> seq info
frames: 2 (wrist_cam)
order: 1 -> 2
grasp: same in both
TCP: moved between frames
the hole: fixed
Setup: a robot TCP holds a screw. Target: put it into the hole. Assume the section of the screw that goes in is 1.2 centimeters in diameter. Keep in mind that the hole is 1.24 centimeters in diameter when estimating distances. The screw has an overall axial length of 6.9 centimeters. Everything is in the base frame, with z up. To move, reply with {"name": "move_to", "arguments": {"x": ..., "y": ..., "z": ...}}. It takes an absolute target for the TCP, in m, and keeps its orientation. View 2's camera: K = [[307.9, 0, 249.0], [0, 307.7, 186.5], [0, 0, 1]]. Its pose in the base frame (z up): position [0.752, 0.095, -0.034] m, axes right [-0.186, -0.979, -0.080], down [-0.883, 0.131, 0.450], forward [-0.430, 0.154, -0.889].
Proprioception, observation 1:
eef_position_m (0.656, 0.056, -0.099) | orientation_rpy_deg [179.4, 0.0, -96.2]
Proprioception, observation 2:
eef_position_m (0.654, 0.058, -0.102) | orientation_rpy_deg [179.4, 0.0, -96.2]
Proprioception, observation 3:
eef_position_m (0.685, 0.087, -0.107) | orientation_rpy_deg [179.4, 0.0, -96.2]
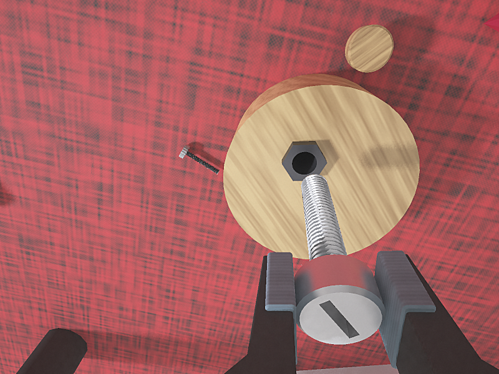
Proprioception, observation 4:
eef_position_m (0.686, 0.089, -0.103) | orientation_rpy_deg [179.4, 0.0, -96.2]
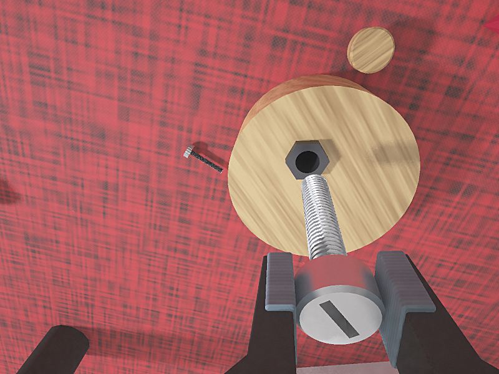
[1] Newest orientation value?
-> [179.4, 0.0, -96.2]
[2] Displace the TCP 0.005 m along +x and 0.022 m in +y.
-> {"name": "move_to", "arguments": {"x": 0.691, "y": 0.111, "z": -0.103}}
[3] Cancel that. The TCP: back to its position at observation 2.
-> {"name": "move_to", "arguments": {"x": 0.654, "y": 0.058, "z": -0.102}}
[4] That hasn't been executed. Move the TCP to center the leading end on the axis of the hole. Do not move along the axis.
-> {"name": "move_to", "arguments": {"x": 0.687, "y": 0.090, "z": -0.103}}
